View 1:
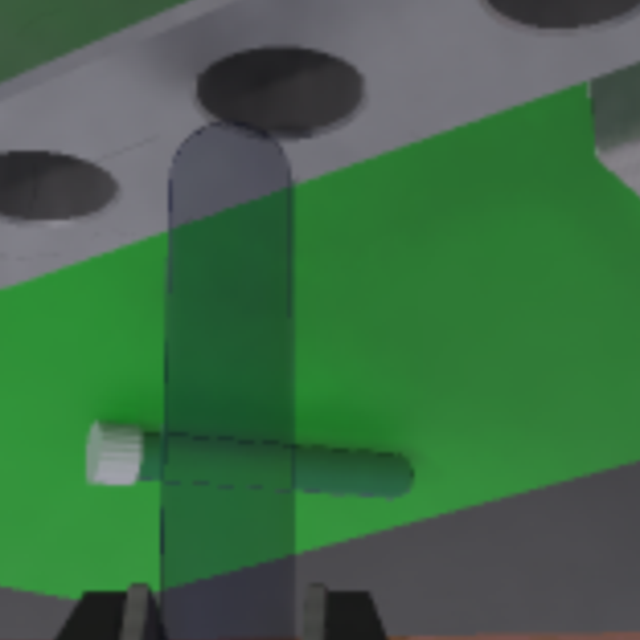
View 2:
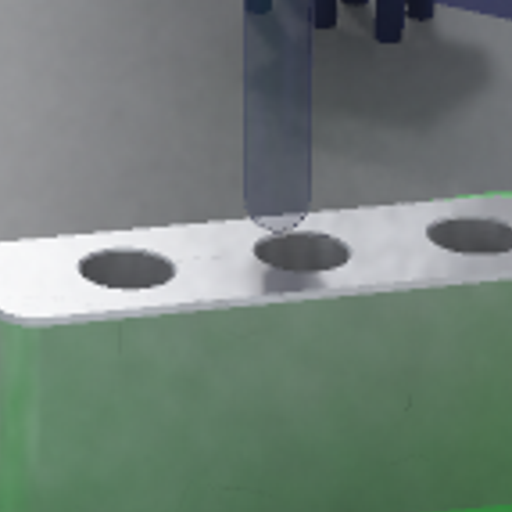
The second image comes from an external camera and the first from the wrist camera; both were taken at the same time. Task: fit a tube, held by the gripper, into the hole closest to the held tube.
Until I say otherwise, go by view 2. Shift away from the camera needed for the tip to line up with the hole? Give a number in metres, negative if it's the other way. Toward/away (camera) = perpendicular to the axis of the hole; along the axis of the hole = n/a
-0.001
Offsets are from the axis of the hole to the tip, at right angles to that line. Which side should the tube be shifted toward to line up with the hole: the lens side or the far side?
the lens side
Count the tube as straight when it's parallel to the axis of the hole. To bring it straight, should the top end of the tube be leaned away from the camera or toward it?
Lean it 4 degrees away from the camera.
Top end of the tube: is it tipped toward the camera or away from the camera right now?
toward
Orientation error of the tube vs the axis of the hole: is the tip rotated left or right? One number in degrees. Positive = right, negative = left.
+3
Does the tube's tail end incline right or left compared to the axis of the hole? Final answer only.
Left
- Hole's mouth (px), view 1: (281, 96)
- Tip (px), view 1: (231, 127)
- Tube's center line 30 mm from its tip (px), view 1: (227, 548)
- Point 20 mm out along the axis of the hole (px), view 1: (289, 354)
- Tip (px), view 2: (277, 227)
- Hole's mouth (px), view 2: (302, 251)
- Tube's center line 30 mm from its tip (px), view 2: (278, 6)
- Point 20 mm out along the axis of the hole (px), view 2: (312, 101)
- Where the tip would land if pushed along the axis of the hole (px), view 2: (276, 246)
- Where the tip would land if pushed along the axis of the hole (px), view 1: (231, 96)
